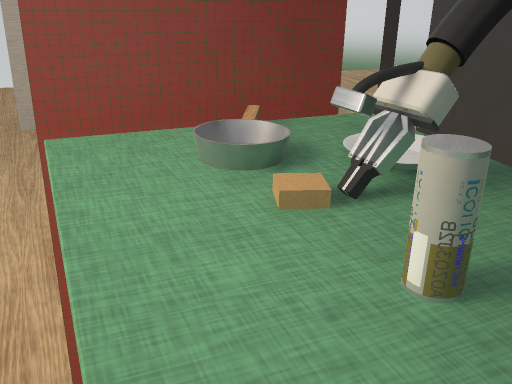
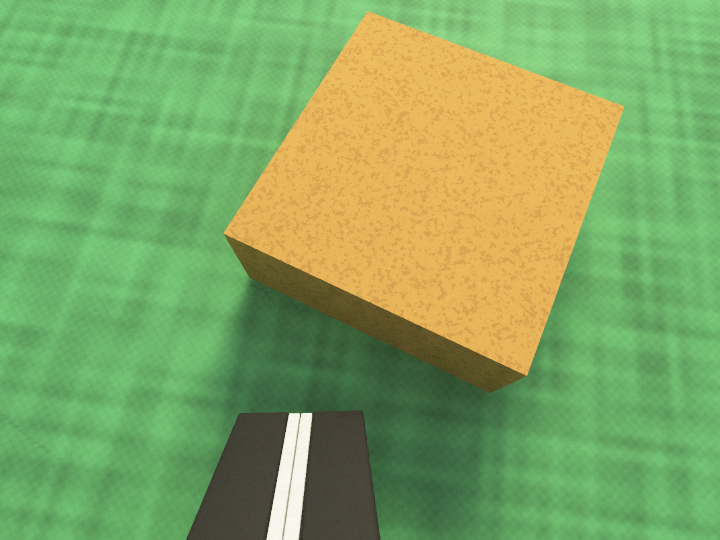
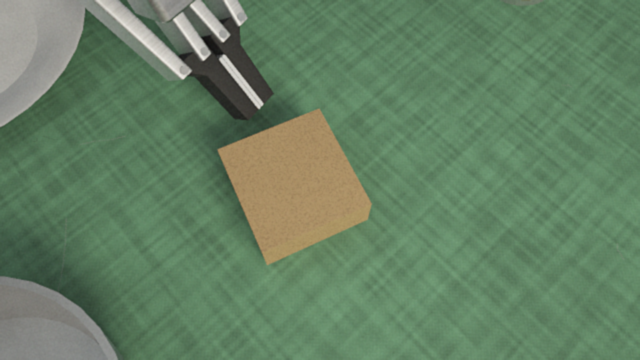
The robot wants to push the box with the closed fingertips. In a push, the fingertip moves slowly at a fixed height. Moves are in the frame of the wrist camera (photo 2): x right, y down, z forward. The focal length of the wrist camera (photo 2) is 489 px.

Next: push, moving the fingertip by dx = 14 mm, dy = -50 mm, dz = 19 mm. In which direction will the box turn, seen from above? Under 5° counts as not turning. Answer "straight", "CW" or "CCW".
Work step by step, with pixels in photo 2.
The push goes from (303, 451) to (375, 206).
In photo 2, it goes mostly up.
The center of mass is at (427, 196). Projected to the push's height, it's at (424, 207).
The push's line passes left of the center of mass.
Pushing up, left of the center of mass, turns it clockwise.
Answer: CW
